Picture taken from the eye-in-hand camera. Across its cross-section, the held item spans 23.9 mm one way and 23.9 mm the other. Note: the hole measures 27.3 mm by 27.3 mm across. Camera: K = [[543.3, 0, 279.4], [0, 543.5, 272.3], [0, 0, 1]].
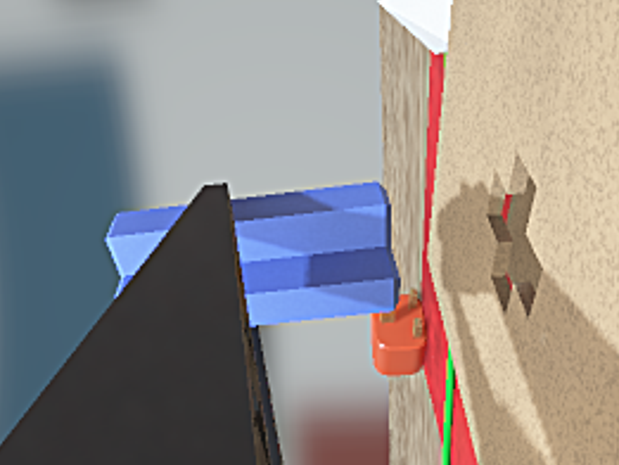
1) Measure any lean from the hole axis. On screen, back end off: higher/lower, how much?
Lower, 3°
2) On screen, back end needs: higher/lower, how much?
Higher, 3°
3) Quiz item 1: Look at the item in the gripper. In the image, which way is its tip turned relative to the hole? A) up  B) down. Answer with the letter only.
A
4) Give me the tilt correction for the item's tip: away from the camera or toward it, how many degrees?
Toward the camera, 2°
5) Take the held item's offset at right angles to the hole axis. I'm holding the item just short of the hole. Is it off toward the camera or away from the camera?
It's off away from the camera.
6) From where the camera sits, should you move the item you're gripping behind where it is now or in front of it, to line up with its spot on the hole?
In front
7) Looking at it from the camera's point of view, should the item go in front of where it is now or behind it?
front
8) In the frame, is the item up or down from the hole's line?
It's down from the line in the frame.
